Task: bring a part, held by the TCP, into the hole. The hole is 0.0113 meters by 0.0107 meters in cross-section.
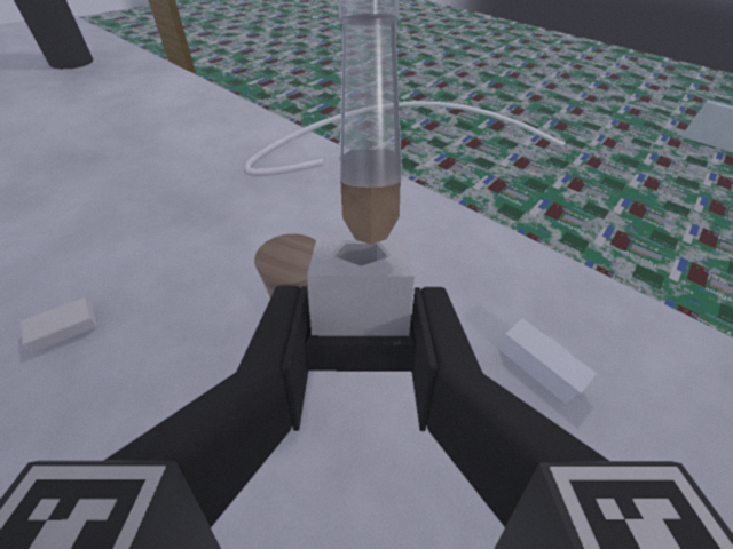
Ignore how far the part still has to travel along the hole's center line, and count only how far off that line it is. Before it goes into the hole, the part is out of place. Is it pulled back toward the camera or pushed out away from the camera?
Pulled back

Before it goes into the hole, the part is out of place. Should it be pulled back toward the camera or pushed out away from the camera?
Pushed out

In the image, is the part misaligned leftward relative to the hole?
No

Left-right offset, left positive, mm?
-1.9 mm

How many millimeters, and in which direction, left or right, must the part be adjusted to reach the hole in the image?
1.9 mm, left

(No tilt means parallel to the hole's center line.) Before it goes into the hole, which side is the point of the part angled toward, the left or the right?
It's angled toward the right.

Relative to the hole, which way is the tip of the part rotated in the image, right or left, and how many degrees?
Right, 2 degrees

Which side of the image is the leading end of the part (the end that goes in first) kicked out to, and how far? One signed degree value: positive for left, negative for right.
-2°
